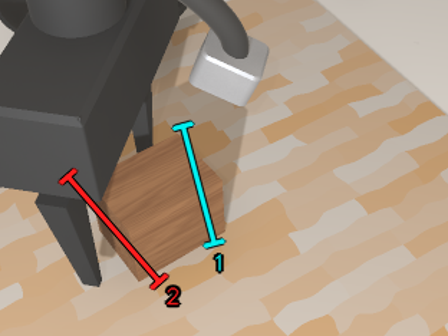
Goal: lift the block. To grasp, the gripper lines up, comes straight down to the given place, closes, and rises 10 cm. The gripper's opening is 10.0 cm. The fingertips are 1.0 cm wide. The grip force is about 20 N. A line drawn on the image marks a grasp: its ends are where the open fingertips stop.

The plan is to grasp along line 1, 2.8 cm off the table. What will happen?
It slips out as the fingers close.
